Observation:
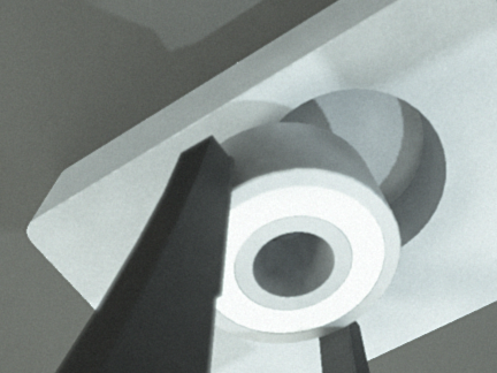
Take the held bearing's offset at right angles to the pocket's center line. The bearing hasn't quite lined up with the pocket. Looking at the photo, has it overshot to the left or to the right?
It has overshot to the left.

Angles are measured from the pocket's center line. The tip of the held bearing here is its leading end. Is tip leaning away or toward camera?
toward

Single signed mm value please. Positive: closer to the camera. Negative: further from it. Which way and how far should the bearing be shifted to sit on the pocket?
1

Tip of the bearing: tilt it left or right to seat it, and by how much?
Right by 4°

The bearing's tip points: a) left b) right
a
